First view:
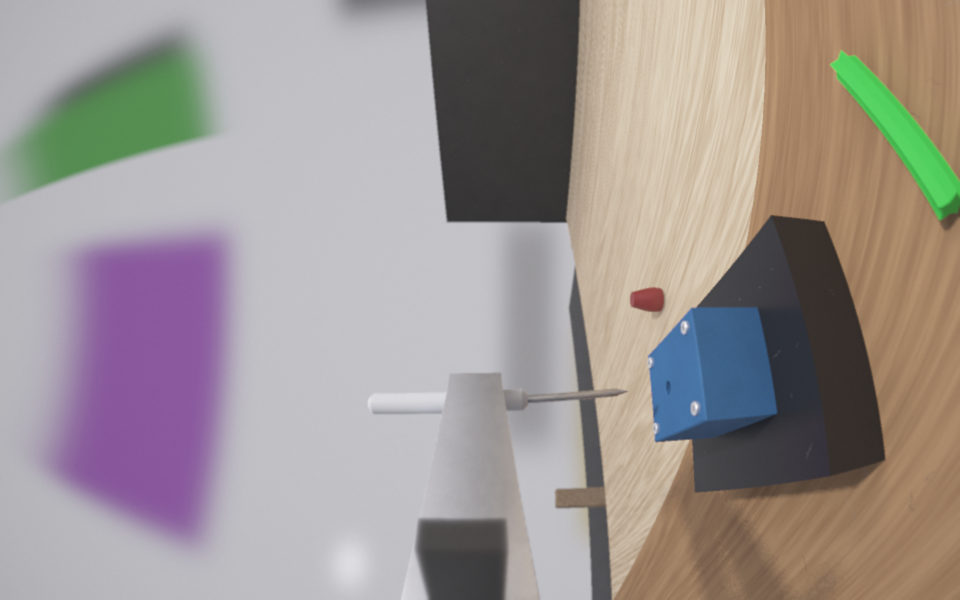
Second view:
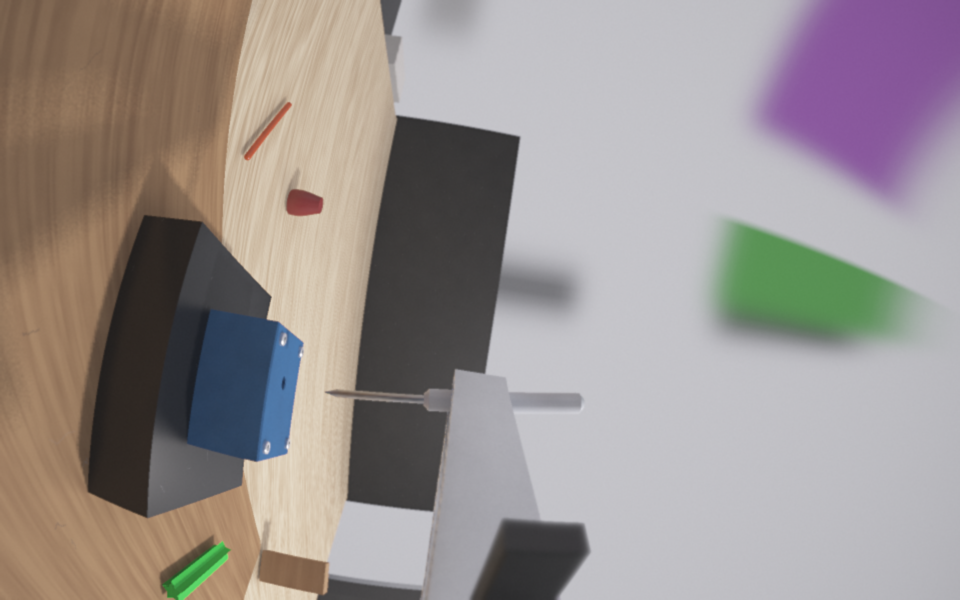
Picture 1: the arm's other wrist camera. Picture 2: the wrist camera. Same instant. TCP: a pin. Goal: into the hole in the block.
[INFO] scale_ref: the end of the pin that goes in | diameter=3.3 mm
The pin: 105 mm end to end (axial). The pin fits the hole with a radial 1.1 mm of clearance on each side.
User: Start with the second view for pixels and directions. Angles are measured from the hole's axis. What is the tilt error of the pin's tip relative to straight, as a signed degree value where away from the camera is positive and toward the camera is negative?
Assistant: +3°
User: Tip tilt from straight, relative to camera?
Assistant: 3° away from the camera.
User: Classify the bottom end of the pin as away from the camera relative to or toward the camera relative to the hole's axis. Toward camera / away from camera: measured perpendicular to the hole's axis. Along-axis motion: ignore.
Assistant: Toward
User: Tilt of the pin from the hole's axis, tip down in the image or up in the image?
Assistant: Down
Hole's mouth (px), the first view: (667, 388)
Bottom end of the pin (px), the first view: (627, 391)
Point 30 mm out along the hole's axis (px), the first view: (597, 390)
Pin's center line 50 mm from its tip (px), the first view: (501, 400)
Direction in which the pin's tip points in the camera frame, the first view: [0.99, -0.07, -0.11]
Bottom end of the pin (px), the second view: (324, 392)
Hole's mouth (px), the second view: (284, 382)
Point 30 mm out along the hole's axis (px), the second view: (355, 395)
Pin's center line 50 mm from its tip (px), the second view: (450, 400)
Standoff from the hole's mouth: 17.6 mm
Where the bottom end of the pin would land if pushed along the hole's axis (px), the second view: (283, 384)
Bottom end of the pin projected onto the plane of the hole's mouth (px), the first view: (668, 389)
